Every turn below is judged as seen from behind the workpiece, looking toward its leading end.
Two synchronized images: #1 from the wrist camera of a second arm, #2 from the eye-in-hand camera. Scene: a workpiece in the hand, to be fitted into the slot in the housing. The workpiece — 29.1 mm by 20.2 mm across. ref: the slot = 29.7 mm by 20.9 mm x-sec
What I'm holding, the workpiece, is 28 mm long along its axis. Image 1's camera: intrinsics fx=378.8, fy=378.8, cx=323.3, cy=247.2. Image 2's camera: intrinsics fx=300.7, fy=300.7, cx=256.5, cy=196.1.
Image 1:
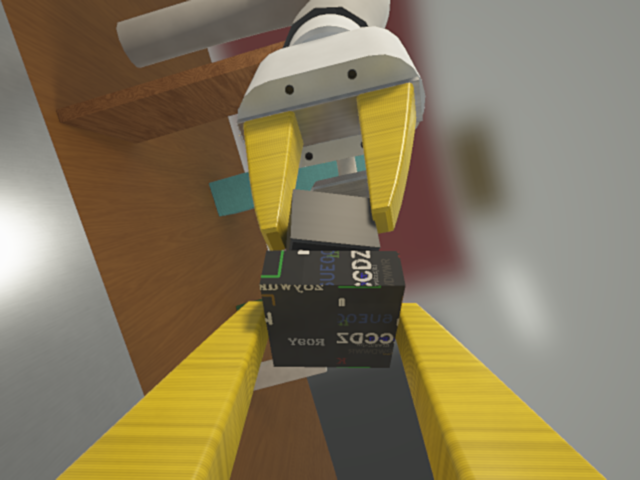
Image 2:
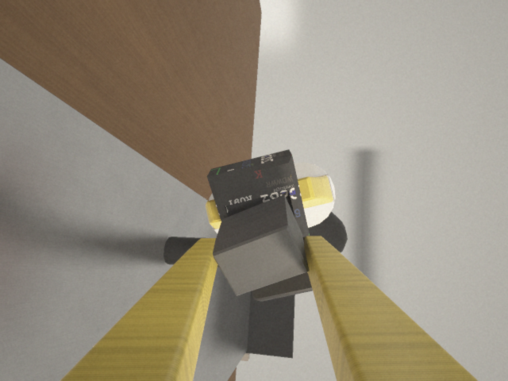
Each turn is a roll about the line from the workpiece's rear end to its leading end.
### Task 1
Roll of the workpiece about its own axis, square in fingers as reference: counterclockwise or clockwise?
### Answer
Counterclockwise
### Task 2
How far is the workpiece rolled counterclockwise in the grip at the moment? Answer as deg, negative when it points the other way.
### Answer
+23
